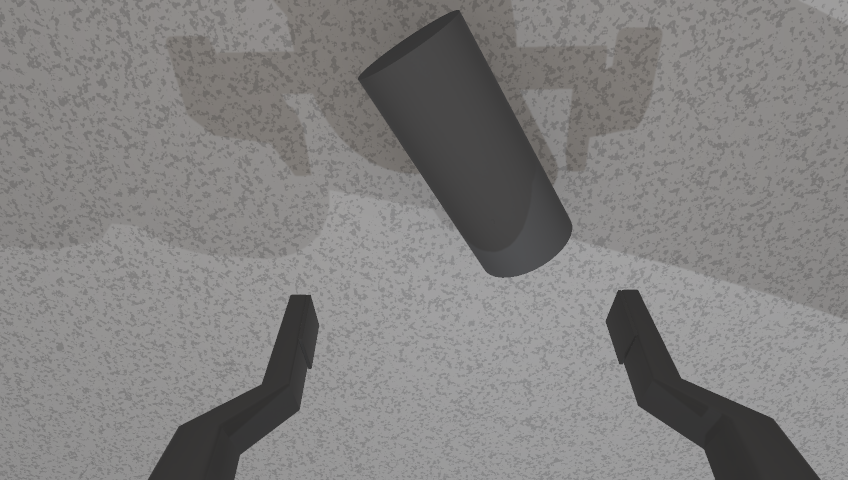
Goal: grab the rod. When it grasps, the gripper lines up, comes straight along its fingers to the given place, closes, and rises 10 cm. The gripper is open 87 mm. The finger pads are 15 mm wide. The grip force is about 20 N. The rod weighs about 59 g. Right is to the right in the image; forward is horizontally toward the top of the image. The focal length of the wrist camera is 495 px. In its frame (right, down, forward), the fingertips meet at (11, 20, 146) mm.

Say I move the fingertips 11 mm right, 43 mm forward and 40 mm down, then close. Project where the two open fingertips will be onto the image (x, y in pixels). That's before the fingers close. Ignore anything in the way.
(359, 127) and (630, 123)

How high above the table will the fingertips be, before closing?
6 mm

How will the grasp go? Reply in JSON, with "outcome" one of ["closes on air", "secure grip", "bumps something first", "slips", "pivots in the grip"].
{"outcome": "secure grip"}

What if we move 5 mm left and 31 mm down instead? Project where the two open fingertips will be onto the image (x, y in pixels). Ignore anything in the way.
(318, 254) and (567, 250)

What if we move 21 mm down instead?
(327, 270) and (590, 266)

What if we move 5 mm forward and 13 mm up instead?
(304, 325) and (630, 321)
